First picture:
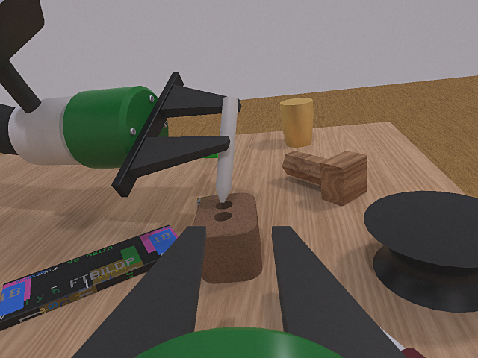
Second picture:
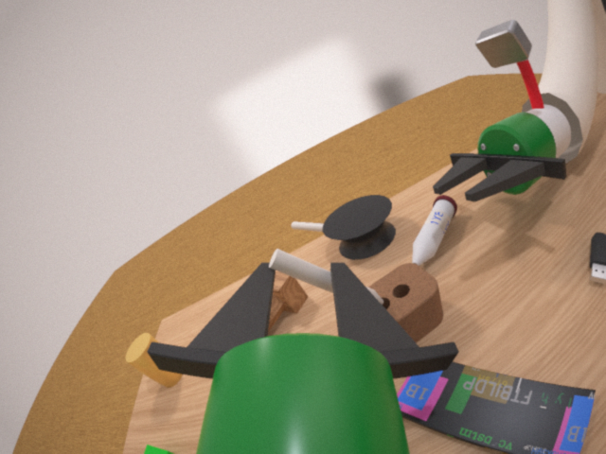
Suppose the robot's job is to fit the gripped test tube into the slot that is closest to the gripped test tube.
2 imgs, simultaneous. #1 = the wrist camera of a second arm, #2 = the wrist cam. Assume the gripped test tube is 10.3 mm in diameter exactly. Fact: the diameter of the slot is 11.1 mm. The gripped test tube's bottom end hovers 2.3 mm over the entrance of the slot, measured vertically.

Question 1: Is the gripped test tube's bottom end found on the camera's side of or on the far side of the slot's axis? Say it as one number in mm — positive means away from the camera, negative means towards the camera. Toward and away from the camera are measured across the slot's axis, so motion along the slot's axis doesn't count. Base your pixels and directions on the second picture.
-0.6

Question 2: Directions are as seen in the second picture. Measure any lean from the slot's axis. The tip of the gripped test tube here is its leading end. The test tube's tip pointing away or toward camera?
toward

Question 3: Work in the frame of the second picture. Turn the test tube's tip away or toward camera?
away

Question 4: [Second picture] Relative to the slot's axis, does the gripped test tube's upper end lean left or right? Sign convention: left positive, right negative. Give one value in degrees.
35
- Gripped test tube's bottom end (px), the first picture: x=222, y=202
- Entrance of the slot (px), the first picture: x=224, y=205
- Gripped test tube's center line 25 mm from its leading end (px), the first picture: x=225, y=164
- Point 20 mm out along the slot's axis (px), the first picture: x=219, y=176
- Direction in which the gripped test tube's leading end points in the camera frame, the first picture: [-0.07, 0.98, -0.17]
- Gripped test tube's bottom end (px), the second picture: x=382, y=302
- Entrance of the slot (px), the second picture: x=381, y=304
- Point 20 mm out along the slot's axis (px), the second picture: x=371, y=282
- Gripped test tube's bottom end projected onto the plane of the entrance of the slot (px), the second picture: x=383, y=304
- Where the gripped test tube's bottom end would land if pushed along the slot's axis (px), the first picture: x=222, y=205
